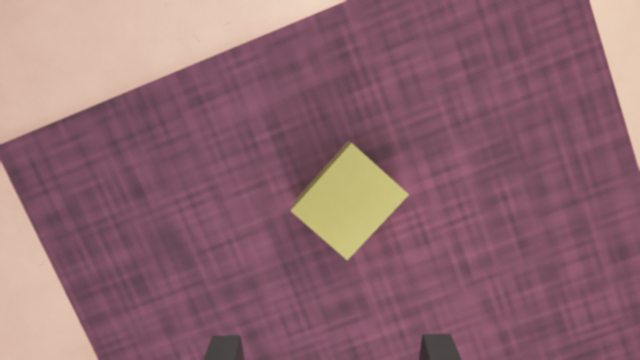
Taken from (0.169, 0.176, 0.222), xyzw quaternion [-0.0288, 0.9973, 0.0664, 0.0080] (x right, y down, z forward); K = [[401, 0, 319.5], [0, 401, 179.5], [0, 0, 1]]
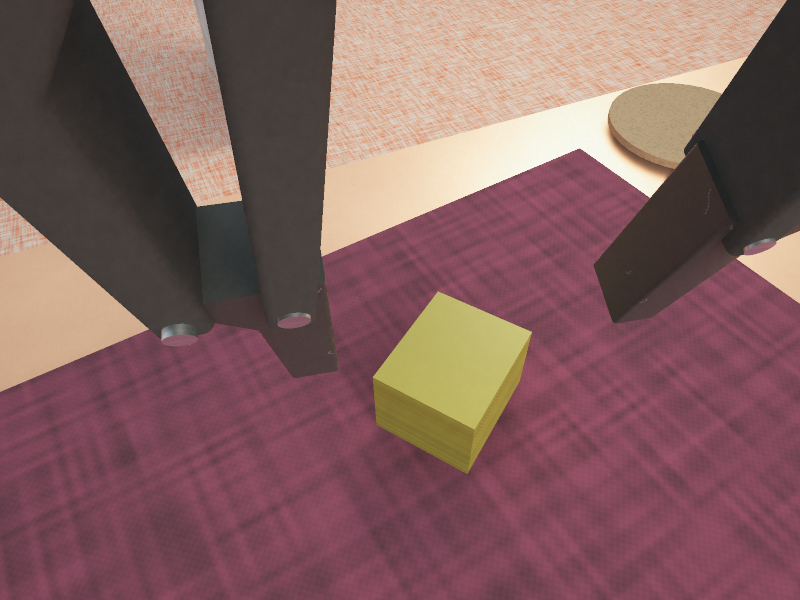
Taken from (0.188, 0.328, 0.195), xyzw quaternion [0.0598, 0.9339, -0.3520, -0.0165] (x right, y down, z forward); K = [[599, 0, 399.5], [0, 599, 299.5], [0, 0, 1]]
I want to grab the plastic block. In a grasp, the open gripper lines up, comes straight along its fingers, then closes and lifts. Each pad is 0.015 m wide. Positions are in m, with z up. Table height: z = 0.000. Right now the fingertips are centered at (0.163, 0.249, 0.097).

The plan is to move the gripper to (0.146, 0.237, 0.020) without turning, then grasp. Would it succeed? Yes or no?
No
